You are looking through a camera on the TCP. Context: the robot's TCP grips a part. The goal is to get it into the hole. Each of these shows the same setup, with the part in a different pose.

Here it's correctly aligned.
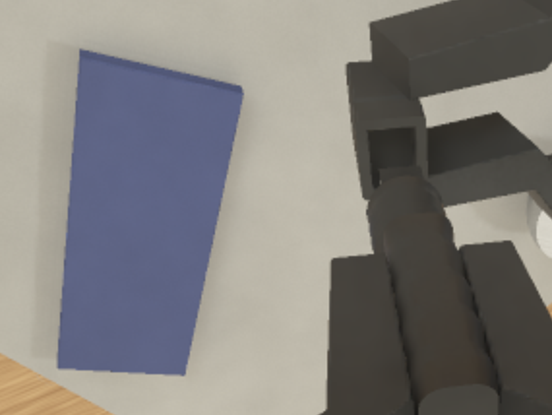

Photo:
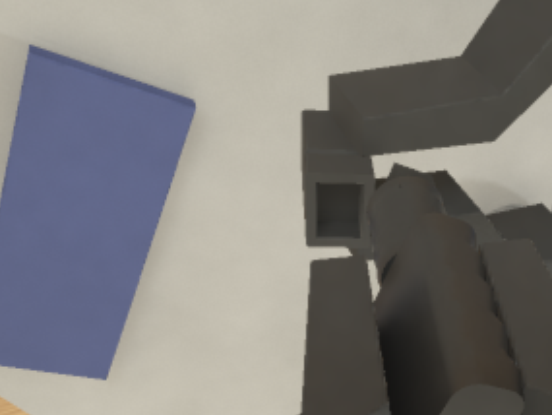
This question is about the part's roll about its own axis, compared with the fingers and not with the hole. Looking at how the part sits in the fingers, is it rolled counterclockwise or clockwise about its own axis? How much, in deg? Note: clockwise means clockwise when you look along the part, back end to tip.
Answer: clockwise, 26.0 deg

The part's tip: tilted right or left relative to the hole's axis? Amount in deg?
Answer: 0.0 deg

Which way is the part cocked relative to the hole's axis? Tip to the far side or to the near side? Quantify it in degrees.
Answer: 0.0 deg

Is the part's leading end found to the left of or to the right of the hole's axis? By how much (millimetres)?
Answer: right, 10 mm

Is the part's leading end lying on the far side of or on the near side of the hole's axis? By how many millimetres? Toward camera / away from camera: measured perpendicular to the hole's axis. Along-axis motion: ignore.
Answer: near side, 7 mm

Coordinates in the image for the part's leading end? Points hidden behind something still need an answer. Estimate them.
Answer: (401, 192)

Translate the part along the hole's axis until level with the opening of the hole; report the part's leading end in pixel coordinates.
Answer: (394, 165)

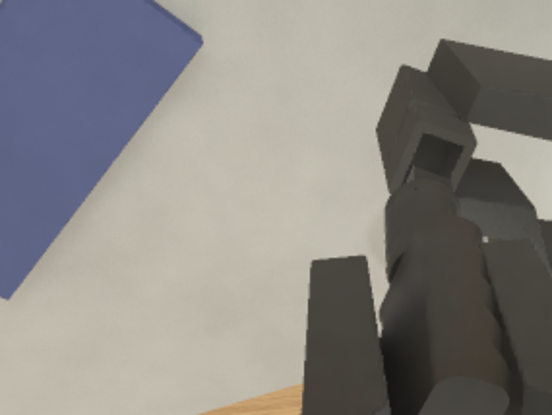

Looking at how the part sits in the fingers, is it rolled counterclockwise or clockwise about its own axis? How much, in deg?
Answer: clockwise, 24.0 deg

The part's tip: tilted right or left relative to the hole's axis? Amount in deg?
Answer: right, 4.4 deg

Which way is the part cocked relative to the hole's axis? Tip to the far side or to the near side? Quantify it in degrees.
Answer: far side, 3.2 deg

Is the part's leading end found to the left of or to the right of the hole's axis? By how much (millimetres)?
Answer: left, 3 mm

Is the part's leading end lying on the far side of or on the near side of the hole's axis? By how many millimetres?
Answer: near side, 4 mm

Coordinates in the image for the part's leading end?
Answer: (420, 197)

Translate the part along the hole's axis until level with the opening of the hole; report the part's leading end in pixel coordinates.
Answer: (409, 154)

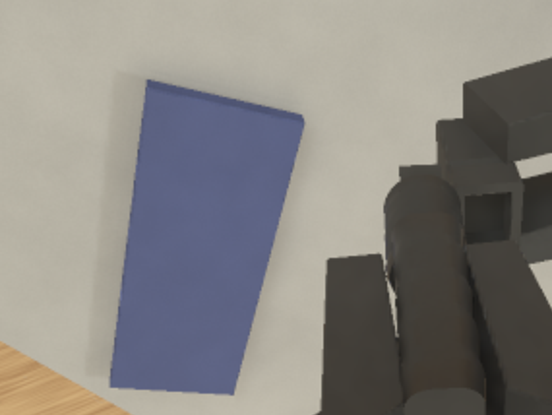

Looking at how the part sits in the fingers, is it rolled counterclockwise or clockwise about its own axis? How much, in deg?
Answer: 0.0 deg

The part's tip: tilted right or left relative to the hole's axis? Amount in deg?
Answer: right, 3.1 deg

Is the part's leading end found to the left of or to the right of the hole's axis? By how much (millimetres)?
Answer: left, 9 mm

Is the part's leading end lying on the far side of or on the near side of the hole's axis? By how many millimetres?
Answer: near side, 9 mm

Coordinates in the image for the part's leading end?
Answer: (420, 190)

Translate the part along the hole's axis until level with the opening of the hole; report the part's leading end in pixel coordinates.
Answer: (420, 189)

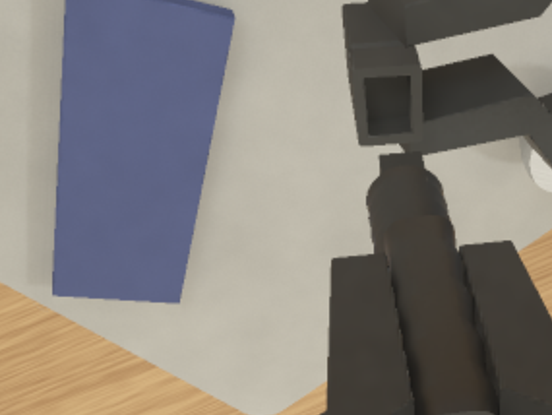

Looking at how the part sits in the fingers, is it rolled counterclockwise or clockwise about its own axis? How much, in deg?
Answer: 0.0 deg

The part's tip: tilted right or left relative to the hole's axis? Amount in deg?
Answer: right, 0.2 deg

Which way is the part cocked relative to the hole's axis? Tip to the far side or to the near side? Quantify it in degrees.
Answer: near side, 0.3 deg

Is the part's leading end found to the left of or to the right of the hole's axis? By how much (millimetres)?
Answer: 0 mm

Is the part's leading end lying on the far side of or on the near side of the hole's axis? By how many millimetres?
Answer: 0 mm

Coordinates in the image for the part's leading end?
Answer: (400, 177)

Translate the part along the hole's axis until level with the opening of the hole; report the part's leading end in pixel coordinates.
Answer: (386, 108)

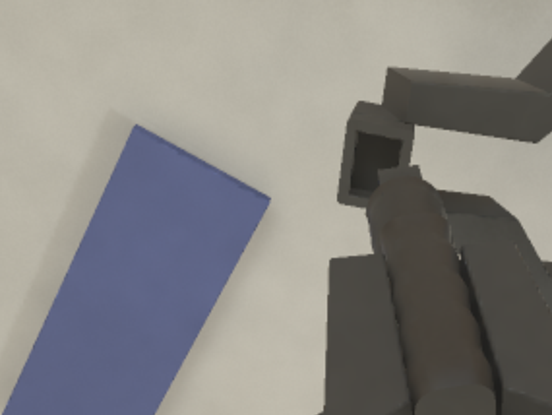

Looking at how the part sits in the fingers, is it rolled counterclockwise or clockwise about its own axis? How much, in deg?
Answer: counterclockwise, 3.3 deg

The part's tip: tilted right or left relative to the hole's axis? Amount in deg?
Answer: left, 7.4 deg

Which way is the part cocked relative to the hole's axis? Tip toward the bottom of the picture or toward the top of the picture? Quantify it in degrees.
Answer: up, 17.5 deg

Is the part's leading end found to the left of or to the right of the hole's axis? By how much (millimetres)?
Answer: right, 5 mm

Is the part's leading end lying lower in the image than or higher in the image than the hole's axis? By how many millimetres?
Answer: lower, 1 mm

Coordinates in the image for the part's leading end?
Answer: (400, 192)

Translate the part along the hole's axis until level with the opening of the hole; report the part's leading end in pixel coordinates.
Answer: (402, 175)

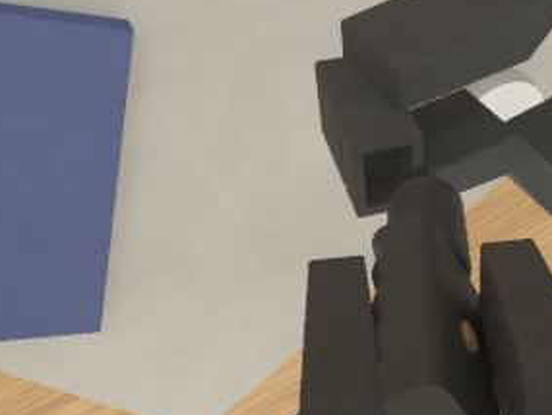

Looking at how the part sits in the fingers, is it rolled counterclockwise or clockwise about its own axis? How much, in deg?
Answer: counterclockwise, 26.2 deg

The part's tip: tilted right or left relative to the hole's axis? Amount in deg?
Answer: right, 11.5 deg

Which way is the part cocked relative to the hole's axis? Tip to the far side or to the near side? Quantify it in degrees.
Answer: far side, 16.1 deg

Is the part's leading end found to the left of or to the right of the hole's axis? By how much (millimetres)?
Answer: right, 4 mm

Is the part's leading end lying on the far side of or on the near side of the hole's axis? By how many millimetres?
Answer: far side, 2 mm

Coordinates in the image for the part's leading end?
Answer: (424, 193)

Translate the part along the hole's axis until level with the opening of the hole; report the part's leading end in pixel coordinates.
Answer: (414, 173)

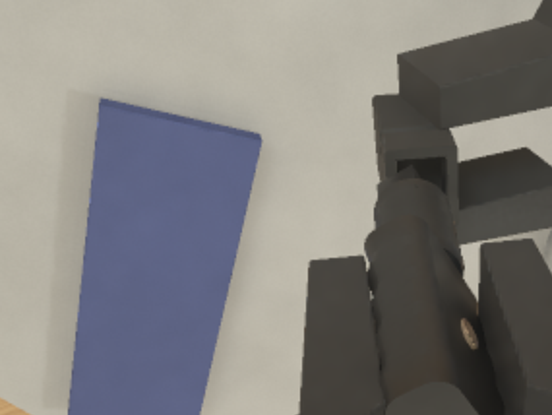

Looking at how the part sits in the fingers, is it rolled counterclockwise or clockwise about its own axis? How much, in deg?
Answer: counterclockwise, 27.4 deg

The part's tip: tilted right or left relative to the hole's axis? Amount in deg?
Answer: right, 2.3 deg

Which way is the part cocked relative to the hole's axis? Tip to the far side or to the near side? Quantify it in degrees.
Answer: near side, 2.0 deg

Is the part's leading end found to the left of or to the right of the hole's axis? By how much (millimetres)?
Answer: left, 2 mm

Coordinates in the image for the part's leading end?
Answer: (409, 196)

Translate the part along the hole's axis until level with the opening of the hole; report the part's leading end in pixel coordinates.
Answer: (408, 192)
